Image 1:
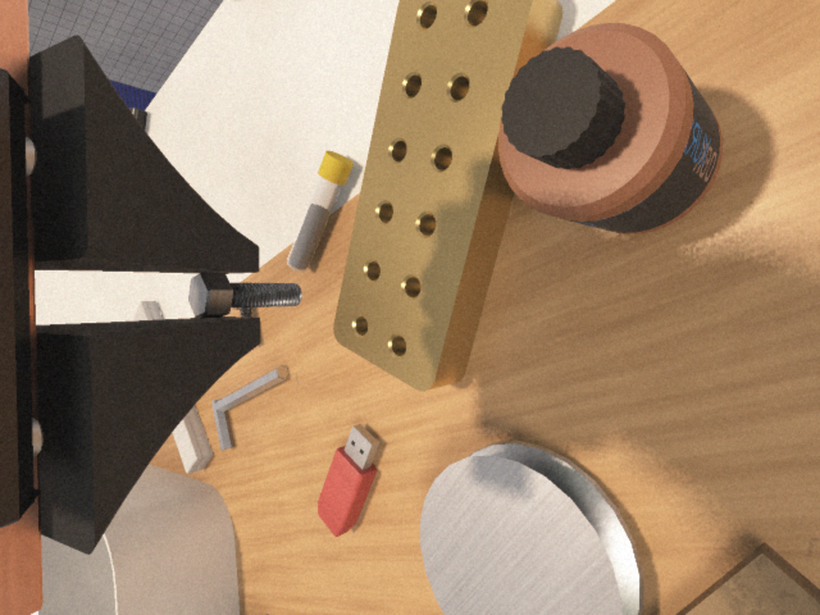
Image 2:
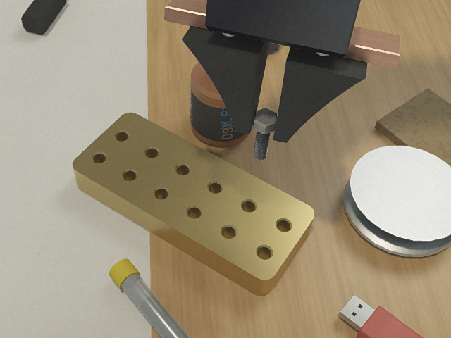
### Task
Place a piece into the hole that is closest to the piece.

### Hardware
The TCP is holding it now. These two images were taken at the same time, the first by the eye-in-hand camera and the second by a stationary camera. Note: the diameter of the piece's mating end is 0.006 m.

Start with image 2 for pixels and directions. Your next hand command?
Shift the piece 2 mm left and 2 mm away from the camera. Then guide it straight in.
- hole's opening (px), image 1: [411, 287]
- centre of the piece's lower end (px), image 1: [295, 294]
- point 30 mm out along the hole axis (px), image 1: [337, 287]
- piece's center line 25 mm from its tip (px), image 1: [197, 295]
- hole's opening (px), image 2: [248, 205]
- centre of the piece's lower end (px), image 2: [259, 155]
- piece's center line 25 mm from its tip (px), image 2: [265, 116]
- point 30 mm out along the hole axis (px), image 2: [254, 167]
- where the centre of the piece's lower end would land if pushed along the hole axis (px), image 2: [251, 209]
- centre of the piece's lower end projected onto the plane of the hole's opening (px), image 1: [406, 293]
